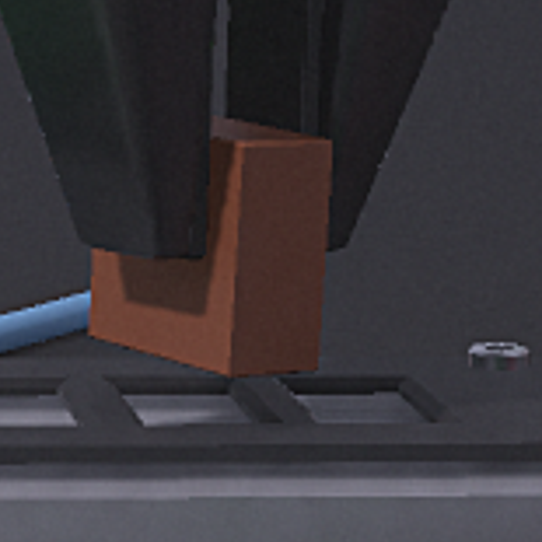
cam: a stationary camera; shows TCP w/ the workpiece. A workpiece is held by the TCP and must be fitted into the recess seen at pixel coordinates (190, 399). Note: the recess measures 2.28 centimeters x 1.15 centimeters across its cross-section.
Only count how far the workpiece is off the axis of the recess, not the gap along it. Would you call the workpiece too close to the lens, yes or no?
Yes
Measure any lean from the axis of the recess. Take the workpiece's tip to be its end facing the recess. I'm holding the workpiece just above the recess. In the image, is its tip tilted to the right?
No
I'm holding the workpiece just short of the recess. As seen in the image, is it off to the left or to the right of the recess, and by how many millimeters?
To the right, 1.0 mm
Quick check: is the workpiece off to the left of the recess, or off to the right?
It's off to the right.
